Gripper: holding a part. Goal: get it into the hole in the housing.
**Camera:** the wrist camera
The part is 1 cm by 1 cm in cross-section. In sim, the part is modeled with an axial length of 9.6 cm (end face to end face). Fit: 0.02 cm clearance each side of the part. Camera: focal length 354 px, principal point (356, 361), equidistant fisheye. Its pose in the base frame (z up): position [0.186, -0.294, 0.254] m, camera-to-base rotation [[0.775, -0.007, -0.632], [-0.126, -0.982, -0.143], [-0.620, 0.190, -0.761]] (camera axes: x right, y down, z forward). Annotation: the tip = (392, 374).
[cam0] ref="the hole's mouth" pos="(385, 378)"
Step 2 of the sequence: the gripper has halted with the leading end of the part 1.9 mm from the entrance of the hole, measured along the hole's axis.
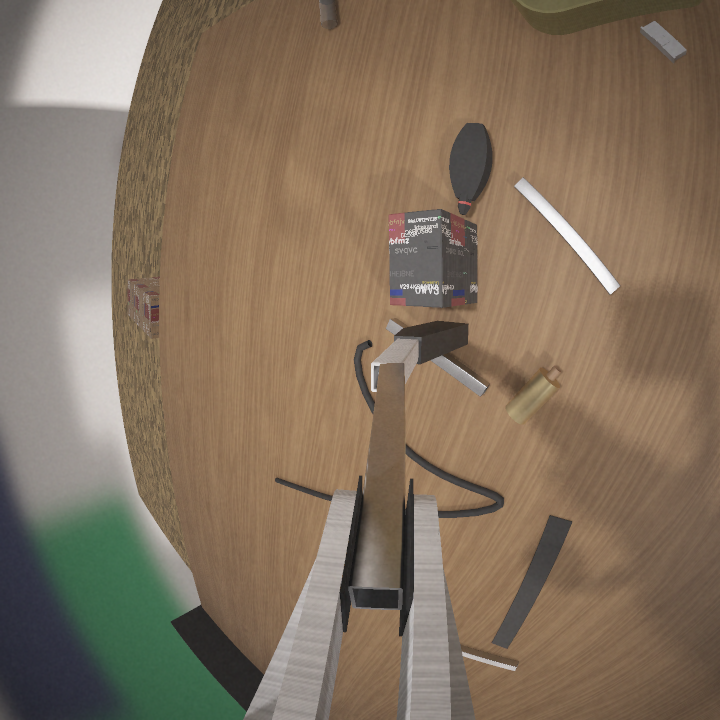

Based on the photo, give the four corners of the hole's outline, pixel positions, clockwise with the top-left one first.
(373, 365), (398, 367), (397, 391), (373, 389)
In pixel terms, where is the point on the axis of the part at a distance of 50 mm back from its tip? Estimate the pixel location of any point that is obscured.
(387, 452)
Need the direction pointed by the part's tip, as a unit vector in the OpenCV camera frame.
[0.11, -0.42, 0.90]
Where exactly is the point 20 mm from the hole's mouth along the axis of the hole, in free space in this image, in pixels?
(374, 393)
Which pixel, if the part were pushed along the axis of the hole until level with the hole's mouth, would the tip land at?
(393, 373)
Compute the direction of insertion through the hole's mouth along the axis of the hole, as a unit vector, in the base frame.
[-0.36, 0.05, -0.93]
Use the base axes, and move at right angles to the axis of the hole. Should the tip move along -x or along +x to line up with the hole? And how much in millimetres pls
-x, 3.3 mm
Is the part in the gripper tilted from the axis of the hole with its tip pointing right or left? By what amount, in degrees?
left, 9.9 degrees
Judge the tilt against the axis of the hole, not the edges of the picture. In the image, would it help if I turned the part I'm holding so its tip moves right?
Yes
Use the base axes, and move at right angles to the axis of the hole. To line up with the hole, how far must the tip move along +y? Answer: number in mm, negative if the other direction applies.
-2.1
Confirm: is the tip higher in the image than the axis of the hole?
yes
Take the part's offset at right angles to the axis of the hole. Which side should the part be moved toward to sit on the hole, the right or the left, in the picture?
left
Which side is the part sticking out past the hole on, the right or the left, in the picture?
right
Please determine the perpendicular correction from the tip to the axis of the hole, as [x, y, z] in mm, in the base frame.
[-3.3, -2.1, 1.2]
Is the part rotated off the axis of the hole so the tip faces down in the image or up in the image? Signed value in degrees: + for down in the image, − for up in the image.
-10.9
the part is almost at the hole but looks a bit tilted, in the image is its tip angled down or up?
its tip is angled up.
